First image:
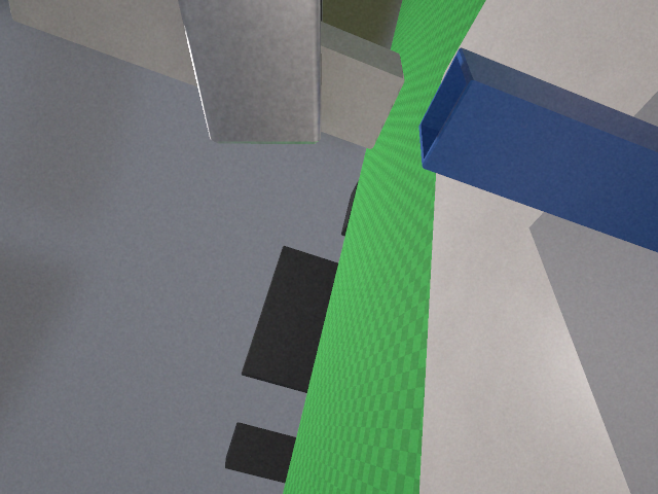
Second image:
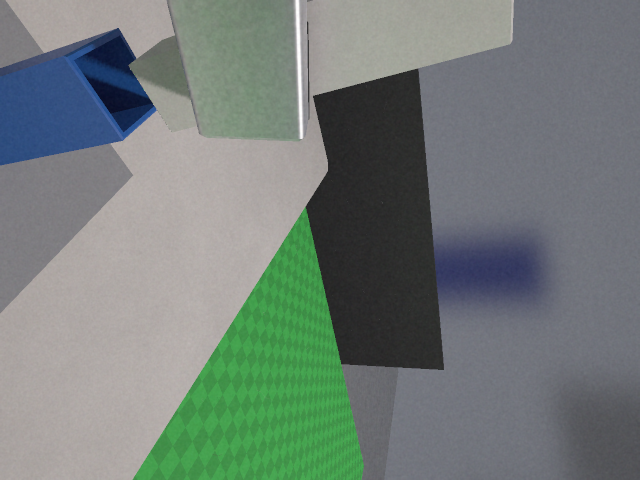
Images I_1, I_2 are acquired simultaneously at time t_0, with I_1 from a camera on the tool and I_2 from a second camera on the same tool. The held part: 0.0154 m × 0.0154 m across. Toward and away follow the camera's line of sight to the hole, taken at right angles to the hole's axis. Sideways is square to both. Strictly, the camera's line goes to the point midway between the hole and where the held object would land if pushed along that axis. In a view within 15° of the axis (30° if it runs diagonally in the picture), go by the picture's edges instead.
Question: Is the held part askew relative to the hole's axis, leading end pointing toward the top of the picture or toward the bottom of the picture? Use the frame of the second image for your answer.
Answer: Down

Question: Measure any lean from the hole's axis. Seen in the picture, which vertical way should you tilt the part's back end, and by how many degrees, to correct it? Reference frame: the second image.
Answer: Down, 2°

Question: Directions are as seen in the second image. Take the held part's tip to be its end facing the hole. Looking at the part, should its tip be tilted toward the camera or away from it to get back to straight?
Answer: away

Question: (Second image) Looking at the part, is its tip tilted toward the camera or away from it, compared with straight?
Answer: toward

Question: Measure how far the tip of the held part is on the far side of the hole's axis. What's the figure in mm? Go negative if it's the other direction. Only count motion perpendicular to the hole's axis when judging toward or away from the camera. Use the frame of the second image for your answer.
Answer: +0.7

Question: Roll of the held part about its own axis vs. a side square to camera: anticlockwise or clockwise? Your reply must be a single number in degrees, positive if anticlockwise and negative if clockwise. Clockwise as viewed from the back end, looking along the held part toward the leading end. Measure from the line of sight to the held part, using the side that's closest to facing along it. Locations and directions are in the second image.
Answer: +14
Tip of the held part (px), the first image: (386, 101)
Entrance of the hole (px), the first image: (440, 106)
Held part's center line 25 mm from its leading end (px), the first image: (273, 58)
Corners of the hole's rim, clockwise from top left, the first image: (456, 55), (466, 83), (423, 159), (420, 124)
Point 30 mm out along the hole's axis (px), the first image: (305, 55)
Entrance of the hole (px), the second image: (121, 83)
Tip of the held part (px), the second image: (165, 86)
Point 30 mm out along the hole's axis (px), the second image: (231, 53)
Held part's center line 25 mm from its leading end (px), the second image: (262, 56)
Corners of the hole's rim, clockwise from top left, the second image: (73, 60), (120, 35), (159, 101), (123, 132)
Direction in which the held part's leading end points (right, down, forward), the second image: [-0.94, 0.12, 0.32]
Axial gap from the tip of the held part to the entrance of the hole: 10.9 mm
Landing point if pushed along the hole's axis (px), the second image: (129, 95)
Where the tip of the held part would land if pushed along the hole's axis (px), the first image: (433, 119)

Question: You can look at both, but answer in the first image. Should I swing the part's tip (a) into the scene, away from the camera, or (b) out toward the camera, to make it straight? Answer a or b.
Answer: b
